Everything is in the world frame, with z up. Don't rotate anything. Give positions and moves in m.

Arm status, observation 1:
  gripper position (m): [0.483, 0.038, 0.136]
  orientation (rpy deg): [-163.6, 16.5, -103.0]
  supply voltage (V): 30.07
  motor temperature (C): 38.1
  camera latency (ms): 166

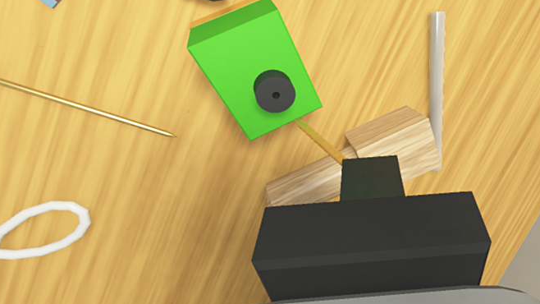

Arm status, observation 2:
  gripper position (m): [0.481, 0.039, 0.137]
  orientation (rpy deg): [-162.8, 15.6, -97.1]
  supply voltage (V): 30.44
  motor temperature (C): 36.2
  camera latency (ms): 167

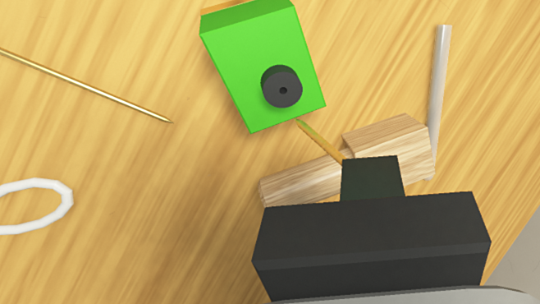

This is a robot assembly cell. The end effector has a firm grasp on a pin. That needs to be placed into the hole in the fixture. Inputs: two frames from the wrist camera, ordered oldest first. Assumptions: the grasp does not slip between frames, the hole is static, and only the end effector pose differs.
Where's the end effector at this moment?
[0.481, 0.039, 0.137]
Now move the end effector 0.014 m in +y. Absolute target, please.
[0.481, 0.053, 0.137]
